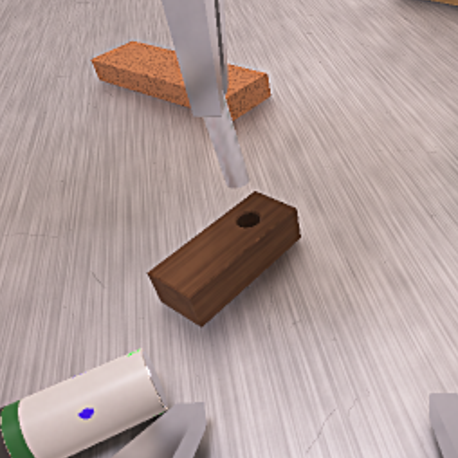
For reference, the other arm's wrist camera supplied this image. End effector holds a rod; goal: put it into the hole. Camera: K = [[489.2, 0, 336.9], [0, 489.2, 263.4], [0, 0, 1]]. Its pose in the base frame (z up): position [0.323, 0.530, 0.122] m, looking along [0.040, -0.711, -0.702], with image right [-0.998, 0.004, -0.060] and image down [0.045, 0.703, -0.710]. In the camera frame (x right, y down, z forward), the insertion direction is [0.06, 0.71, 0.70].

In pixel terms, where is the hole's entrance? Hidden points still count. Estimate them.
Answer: (248, 218)

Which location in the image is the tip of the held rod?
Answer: (238, 181)

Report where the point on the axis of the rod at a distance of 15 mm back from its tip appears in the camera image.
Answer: (225, 141)

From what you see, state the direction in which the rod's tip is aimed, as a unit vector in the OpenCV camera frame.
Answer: [0.12, 0.70, 0.70]

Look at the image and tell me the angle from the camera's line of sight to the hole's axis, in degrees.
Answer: 52

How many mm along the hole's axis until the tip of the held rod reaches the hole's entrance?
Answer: 16 mm

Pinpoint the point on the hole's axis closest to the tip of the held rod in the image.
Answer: (239, 182)

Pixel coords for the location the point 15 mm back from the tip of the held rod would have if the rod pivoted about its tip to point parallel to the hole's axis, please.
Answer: (228, 141)

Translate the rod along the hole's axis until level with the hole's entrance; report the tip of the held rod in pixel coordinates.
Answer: (246, 218)

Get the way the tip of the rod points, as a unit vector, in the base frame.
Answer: [-0.06, 0.00, -1.00]

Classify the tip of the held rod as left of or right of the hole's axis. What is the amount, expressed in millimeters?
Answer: 0 mm

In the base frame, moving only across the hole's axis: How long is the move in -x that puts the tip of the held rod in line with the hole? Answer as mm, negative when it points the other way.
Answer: 1

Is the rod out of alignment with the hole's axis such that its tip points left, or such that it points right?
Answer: right

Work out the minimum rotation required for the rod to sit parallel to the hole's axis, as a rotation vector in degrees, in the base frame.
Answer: [0, -4, 0]

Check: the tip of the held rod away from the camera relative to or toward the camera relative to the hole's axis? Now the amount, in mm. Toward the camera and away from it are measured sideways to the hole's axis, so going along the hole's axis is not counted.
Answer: 1 mm away

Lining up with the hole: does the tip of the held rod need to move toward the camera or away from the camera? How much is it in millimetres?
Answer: 1 mm toward

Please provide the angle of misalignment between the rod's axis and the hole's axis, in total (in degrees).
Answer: 4
